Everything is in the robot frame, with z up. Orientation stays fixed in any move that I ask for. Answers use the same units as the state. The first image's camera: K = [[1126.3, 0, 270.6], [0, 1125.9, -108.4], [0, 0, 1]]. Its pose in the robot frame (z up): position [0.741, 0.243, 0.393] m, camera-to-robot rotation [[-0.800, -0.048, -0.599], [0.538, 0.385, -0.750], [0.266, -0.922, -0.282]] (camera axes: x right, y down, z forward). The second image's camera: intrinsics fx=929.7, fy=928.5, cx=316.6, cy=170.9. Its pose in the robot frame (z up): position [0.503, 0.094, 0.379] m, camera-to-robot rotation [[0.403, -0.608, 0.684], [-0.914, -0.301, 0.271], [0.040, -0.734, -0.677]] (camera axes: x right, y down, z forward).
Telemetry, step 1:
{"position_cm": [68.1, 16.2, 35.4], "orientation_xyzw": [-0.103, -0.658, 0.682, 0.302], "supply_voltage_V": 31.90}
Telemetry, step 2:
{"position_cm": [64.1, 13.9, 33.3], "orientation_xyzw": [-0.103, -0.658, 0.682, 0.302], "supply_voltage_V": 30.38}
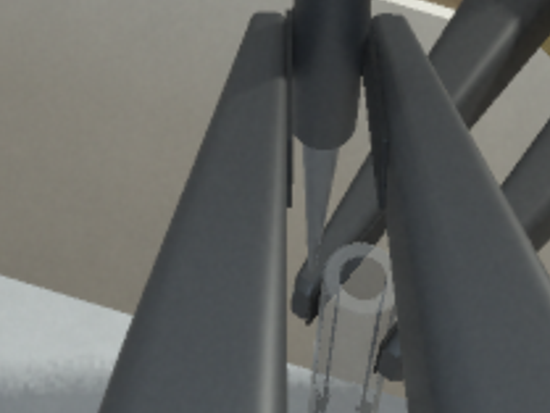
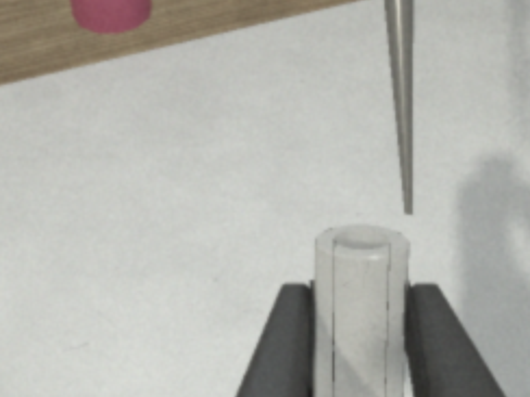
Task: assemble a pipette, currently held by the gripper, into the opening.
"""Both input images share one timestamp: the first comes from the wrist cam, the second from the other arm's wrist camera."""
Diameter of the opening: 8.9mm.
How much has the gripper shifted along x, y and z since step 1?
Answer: [-4.0, -2.3, -2.1]
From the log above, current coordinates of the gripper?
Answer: [64.1, 13.9, 33.3]
